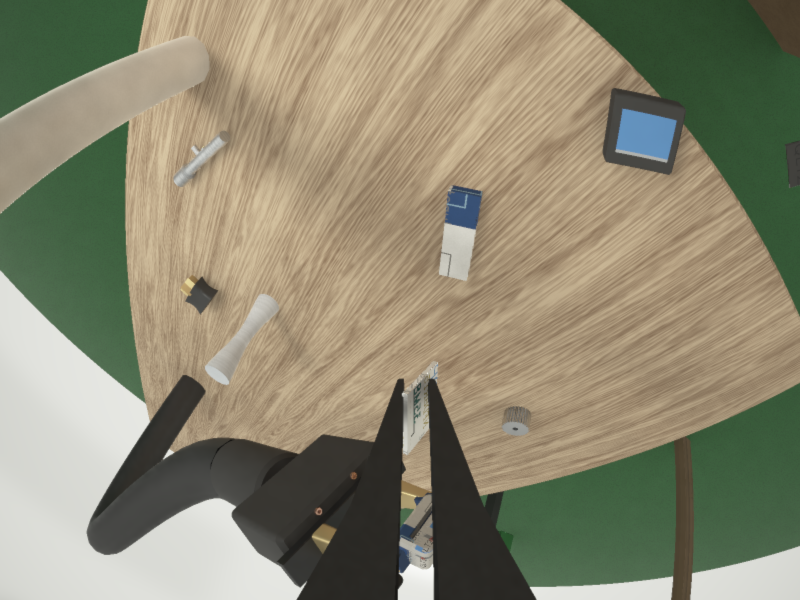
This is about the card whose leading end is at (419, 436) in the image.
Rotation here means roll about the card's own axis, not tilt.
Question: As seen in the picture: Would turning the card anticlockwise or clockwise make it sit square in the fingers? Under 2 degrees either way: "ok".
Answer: anticlockwise

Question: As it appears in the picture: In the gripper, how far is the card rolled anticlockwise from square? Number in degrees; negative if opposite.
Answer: -30

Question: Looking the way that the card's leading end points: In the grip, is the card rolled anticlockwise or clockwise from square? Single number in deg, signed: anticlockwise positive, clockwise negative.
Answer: -30

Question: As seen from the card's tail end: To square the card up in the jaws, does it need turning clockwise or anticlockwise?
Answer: anticlockwise
